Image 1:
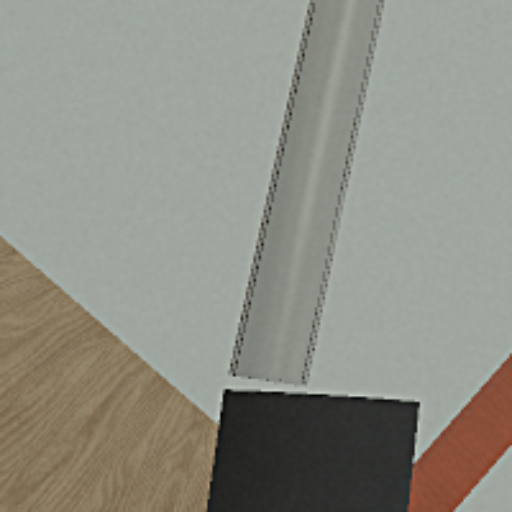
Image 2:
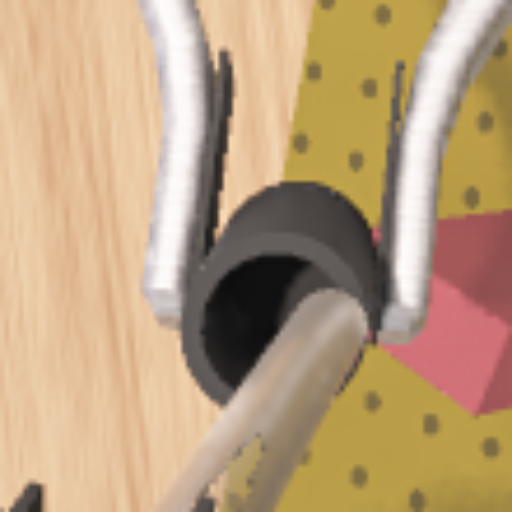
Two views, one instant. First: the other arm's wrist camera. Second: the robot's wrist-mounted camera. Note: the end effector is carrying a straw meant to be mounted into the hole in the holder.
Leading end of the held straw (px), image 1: [268, 380]
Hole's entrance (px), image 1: [323, 395]
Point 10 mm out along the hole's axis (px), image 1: [337, 279]
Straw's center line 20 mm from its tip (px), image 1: [315, 153]
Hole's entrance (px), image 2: [274, 326]
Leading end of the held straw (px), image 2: [329, 327]
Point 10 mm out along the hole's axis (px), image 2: [267, 348]
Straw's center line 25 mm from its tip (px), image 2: [293, 386]
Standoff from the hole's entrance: 1.0 mm
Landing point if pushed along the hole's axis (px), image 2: [329, 325]
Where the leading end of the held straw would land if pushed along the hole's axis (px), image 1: [266, 392]
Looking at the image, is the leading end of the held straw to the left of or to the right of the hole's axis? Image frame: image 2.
Right
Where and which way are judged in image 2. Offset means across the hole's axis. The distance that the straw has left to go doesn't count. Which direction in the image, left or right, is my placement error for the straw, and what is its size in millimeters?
Right, 4.8 mm
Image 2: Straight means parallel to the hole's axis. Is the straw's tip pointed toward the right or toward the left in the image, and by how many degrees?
Toward the right, 4°
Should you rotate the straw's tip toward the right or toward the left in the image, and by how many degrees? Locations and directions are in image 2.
Toward the left, 4°
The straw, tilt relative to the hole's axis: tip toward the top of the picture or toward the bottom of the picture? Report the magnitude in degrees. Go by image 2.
0°
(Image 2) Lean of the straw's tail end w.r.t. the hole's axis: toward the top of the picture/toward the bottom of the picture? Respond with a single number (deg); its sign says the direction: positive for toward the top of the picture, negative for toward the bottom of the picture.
0
